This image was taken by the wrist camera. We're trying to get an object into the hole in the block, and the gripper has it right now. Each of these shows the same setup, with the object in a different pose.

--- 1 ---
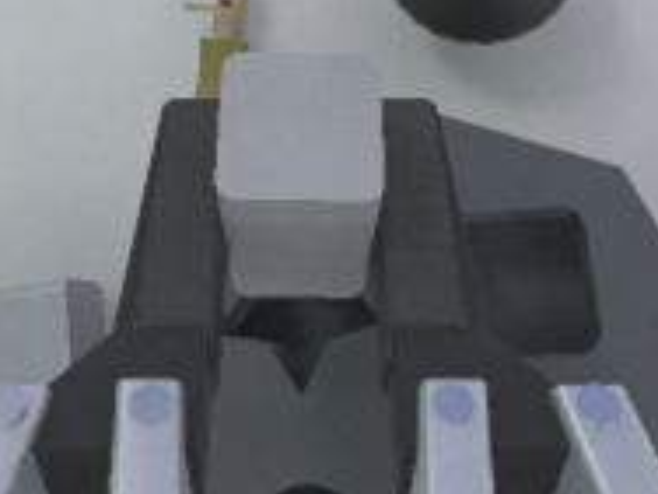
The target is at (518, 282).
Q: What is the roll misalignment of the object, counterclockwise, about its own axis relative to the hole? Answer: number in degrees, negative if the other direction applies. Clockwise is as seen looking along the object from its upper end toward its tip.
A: -3
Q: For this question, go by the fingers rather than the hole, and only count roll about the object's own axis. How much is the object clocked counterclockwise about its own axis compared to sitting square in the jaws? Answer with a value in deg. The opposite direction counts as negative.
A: -1
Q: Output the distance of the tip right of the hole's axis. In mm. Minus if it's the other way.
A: -33
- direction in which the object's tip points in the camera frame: [0.00, 0.52, 0.86]

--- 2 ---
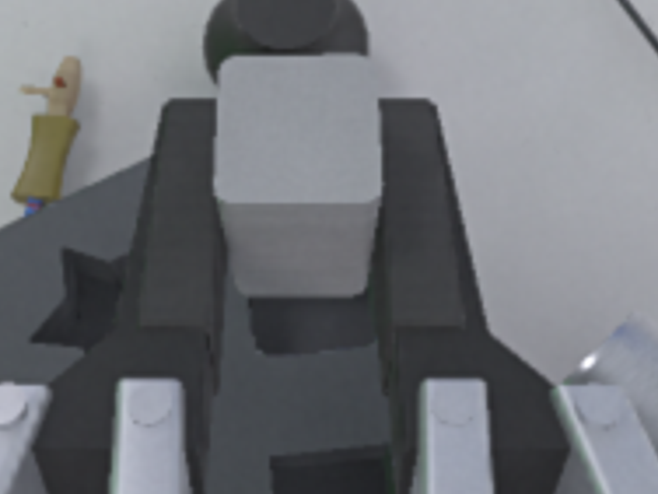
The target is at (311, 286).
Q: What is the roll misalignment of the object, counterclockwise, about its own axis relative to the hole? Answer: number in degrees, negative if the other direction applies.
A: -6
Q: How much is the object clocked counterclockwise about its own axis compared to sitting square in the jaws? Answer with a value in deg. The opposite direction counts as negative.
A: 0
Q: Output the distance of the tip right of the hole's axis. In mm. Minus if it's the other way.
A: -2
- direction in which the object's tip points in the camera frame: [0.01, 0.51, 0.86]

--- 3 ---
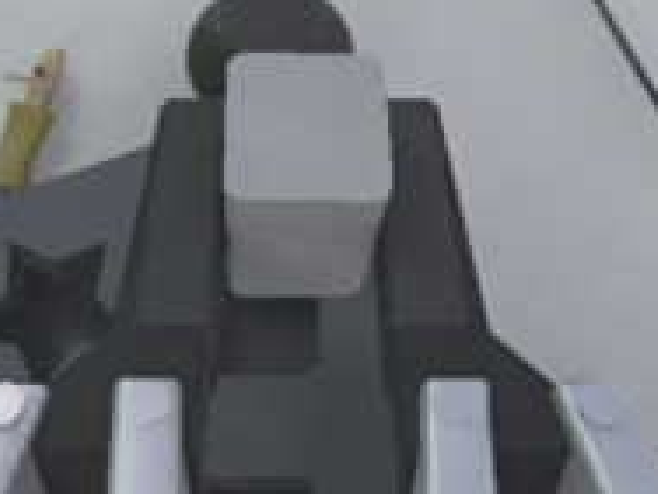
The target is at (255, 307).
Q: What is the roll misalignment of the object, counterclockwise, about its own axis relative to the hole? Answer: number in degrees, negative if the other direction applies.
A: 1
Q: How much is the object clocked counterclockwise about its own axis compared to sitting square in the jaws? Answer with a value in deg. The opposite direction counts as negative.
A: 1
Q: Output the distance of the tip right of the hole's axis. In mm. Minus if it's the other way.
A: 7
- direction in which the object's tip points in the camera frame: [-0.04, 0.52, 0.85]

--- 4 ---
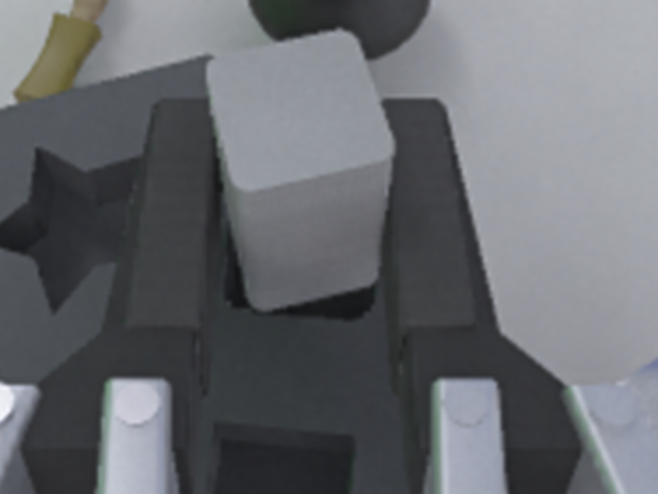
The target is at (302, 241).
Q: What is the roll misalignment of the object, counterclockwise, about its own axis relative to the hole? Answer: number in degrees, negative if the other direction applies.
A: 19
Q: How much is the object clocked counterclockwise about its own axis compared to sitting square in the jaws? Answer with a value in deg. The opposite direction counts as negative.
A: 14
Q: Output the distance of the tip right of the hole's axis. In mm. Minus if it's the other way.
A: 0
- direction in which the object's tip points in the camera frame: [0.02, 0.59, 0.81]

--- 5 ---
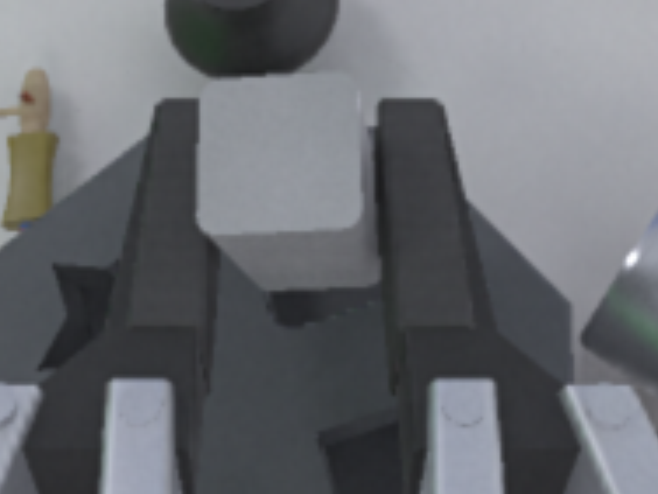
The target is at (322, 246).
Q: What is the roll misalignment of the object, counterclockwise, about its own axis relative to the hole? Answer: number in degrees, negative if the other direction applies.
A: -17
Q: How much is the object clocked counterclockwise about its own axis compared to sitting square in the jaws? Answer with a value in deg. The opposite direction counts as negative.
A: 1
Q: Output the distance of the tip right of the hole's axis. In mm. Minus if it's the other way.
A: 0
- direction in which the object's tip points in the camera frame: [0.14, 0.40, 0.90]

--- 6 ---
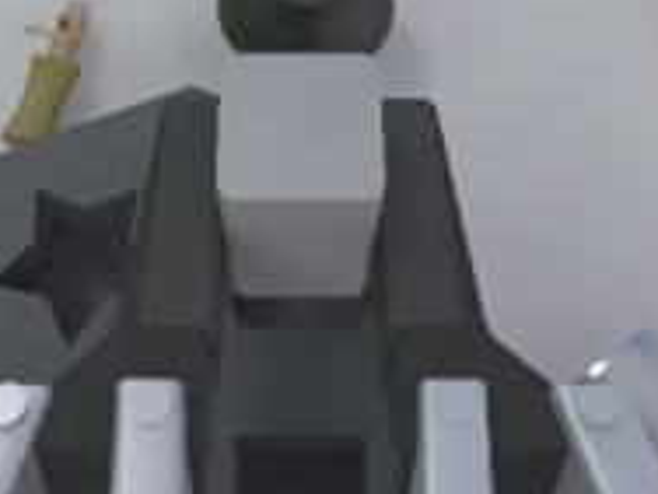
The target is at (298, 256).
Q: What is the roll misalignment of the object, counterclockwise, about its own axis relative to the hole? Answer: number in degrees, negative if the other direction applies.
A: 0
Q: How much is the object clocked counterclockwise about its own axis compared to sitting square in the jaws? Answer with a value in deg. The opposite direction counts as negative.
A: 0
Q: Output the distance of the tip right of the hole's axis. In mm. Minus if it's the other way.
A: 0
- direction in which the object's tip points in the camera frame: [0.00, 0.52, 0.86]

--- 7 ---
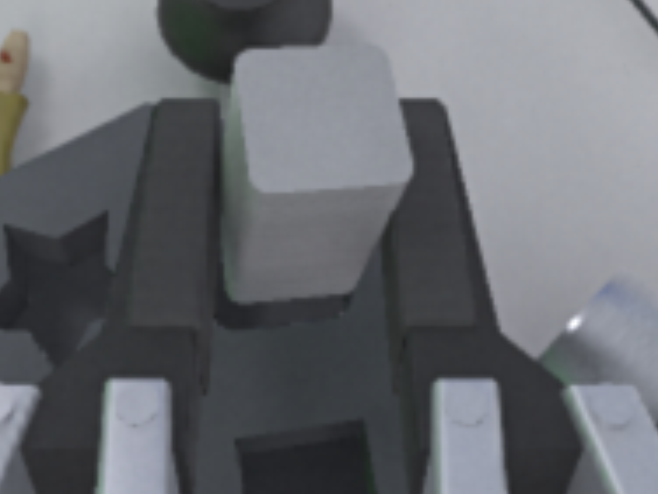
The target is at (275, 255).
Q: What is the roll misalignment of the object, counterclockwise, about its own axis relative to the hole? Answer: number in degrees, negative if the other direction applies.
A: 0
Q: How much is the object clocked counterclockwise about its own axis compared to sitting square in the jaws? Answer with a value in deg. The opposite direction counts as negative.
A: 8
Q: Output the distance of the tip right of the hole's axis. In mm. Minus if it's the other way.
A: 2
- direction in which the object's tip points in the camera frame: [-0.13, 0.55, 0.82]

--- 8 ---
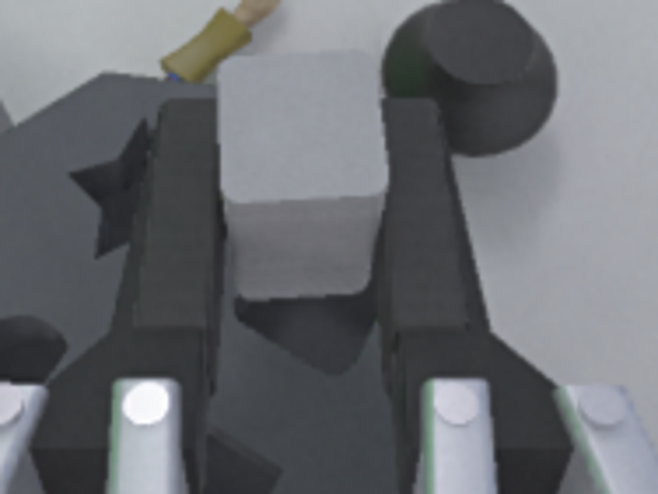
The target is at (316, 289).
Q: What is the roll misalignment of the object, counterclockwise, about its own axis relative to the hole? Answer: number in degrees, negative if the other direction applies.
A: 34
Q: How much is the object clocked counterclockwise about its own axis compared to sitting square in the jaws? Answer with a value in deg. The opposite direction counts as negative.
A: 4
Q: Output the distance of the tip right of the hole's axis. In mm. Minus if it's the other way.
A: -3
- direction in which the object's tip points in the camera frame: [0.00, 0.52, 0.85]
